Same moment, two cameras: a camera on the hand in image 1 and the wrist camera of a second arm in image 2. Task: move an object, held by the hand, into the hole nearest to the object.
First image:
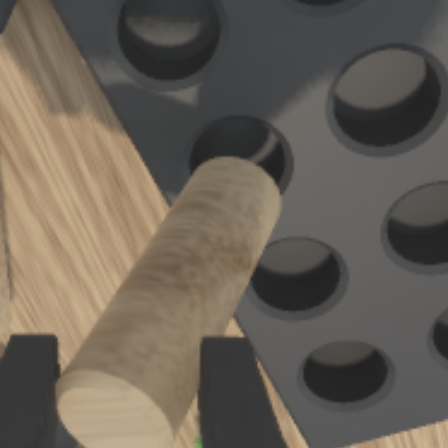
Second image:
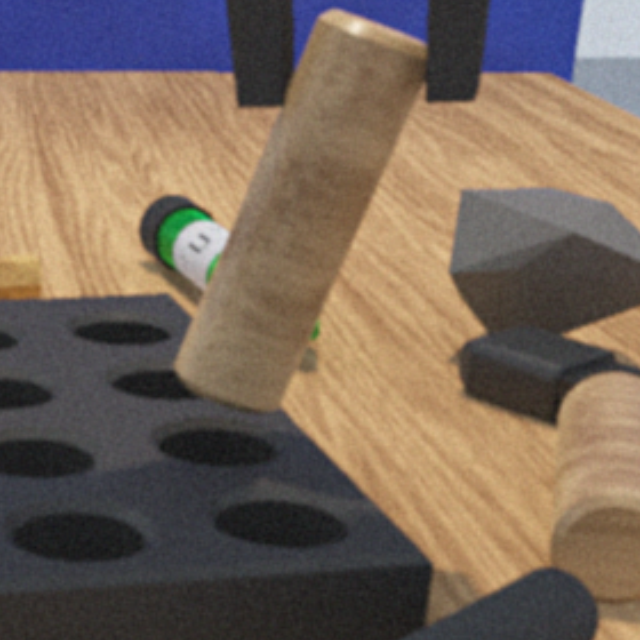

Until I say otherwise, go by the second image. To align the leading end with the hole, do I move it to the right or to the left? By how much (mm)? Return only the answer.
0 mm
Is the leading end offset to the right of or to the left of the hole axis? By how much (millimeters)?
0 mm
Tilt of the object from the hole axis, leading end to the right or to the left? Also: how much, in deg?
left, 18.1°
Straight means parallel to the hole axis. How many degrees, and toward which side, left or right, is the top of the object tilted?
18.1 degrees, right
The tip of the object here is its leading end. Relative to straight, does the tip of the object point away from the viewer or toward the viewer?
toward
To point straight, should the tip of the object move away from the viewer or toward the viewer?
away
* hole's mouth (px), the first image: [236, 167]
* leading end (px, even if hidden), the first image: [236, 193]
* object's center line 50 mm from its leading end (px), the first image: [160, 329]
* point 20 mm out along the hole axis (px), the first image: [237, 205]
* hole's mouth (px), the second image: [218, 440]
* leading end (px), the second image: [223, 393]
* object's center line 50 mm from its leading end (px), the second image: [324, 157]
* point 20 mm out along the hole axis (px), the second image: [225, 346]
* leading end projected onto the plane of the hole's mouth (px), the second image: [220, 436]
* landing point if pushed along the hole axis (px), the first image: [236, 176]
